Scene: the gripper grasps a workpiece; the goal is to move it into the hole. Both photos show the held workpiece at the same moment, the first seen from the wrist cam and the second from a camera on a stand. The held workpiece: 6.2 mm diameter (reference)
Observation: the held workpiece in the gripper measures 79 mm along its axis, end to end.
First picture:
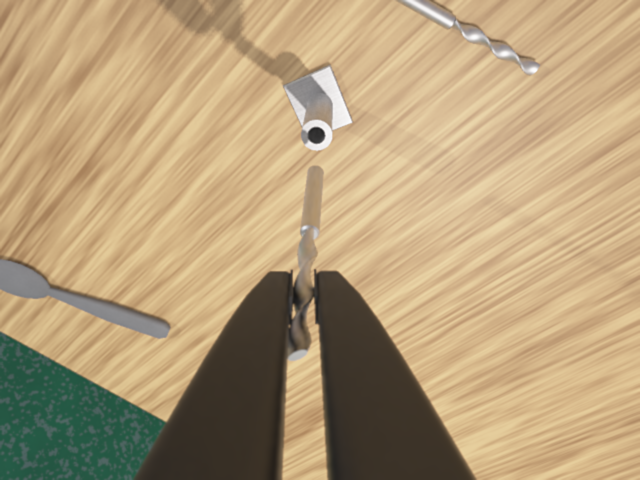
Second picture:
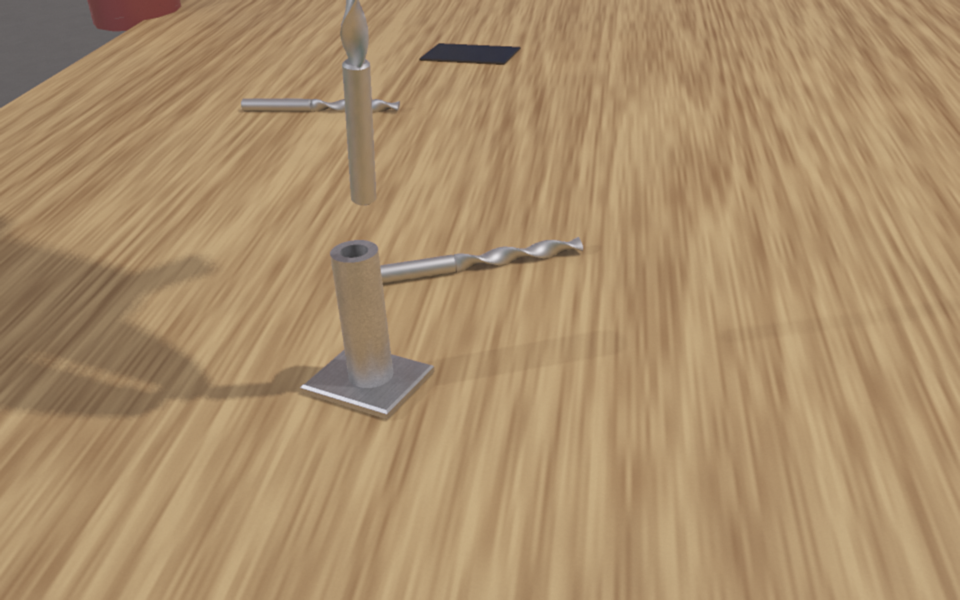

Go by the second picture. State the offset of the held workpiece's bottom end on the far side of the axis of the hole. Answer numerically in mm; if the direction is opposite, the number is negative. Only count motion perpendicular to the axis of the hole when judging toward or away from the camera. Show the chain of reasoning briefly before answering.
The second picture: leading end at (363, 200), hole at (354, 251)
The first picture: leading end at (315, 171), hole at (316, 135)
Let g be the gap along the axis, d the offset away from the second picture's camera, and s the offset to the right in the second picture
s ≈ 4.0 mm
In the second picture it looks 11.8 mm out along the axis: 0.89 g + 0.45 d = 11.8
In the first picture it looks 13.0 mm out along the axis: 0.35 g - 0.87 d + 0.35 s = 13.0
Solving: g = 16.6 mm, d = -6.6 mm
=> -6.6
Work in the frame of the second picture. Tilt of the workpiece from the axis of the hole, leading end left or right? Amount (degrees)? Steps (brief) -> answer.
Leading end at (363, 200)
30 mm back along its center line: (357, 84)
If it were straight, that would be at (348, 78)
The difference has a component of 7.8 px right
At about 4.49 px/mm, that's 7.8 / 4.49 = 1.7 mm
Its rear end leans asin(1.7 / 30) = 3° that way, so its leading end points left
=> left, 3°
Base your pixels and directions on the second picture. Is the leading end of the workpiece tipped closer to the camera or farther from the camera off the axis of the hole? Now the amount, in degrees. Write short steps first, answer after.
Leading end at (363, 200)
30 mm back along its center line: (357, 84)
If it were straight, that would be at (348, 78)
The difference has a component of 5.3 px closer to the camera
At about 1.37 px/mm, that's 5.3 / 1.37 = 3.9 mm
Its rear end leans asin(3.9 / 30) = 7° that way, so its leading end points farther from the camera
=> farther, 7°
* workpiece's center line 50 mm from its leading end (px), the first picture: (306, 267)
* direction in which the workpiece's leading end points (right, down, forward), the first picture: [0.04, -0.66, 0.75]
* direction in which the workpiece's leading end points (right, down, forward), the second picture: [-0.03, 0.79, 0.61]
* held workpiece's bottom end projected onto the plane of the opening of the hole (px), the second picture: (371, 261)
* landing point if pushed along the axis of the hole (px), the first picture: (317, 153)
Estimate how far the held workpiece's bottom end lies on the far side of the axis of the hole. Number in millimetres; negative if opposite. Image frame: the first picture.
7.6
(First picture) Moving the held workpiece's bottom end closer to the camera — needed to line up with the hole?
yes
